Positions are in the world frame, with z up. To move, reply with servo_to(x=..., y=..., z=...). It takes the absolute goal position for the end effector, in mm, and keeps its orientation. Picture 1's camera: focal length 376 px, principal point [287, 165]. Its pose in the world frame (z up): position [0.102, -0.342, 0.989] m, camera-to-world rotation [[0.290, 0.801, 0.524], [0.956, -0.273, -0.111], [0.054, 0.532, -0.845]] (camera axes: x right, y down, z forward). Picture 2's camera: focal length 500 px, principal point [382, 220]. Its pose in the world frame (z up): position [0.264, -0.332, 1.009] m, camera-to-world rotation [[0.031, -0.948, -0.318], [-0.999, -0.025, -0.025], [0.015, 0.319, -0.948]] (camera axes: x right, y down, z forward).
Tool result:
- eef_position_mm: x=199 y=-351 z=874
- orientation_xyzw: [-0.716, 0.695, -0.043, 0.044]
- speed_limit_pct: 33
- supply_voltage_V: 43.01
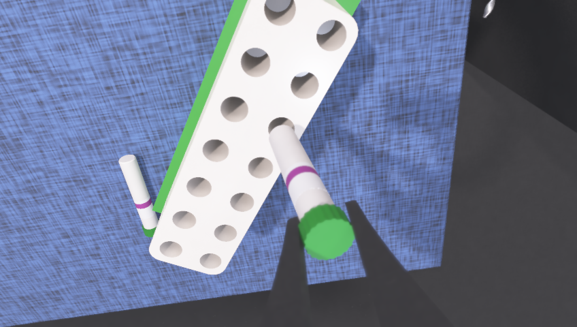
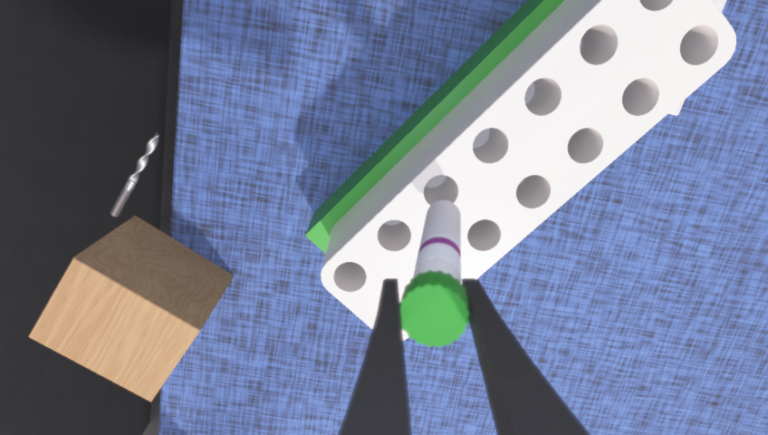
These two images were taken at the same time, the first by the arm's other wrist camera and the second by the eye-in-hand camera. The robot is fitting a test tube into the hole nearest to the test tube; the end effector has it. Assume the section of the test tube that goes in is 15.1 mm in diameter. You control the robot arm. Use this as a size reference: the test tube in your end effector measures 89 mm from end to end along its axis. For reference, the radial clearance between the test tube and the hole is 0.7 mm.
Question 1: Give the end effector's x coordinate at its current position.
199

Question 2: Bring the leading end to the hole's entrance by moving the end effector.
servo_to(x=204, y=-352, z=854)

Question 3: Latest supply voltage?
43.01 V
